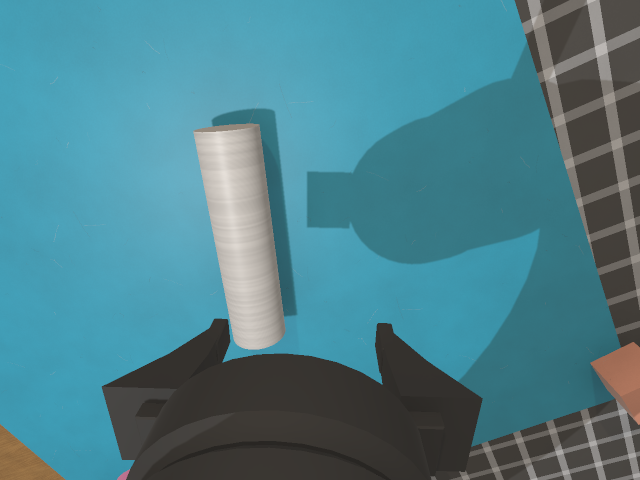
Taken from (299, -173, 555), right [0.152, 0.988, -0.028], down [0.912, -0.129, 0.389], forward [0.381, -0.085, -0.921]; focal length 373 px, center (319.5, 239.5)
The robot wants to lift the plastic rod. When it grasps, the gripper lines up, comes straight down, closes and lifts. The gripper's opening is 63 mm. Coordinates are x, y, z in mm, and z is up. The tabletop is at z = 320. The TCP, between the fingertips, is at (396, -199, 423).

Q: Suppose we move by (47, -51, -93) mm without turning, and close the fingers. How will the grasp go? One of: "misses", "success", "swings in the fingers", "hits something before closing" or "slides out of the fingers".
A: success

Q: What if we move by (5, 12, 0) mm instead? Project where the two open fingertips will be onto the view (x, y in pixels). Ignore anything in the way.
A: (259, 336) and (404, 340)
